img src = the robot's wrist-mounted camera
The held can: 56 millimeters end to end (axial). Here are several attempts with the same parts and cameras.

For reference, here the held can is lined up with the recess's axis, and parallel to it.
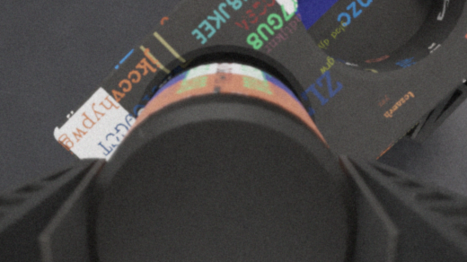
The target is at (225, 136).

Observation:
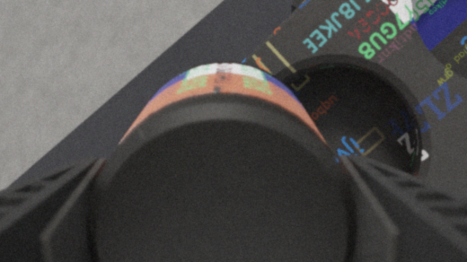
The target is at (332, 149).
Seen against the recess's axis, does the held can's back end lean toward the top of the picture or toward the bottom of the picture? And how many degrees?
10 degrees down
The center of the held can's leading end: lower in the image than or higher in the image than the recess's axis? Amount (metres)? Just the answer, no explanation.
0.0015 m higher
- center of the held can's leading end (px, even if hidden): (225, 144)
